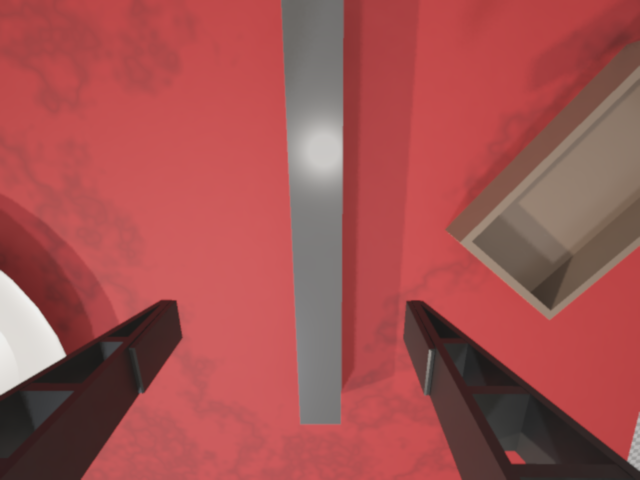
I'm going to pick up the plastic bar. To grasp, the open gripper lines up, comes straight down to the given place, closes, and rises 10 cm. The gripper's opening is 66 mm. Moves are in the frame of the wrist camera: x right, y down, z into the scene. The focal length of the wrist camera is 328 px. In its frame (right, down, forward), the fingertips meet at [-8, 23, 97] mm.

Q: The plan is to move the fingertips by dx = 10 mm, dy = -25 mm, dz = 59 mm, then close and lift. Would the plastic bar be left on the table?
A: Yes
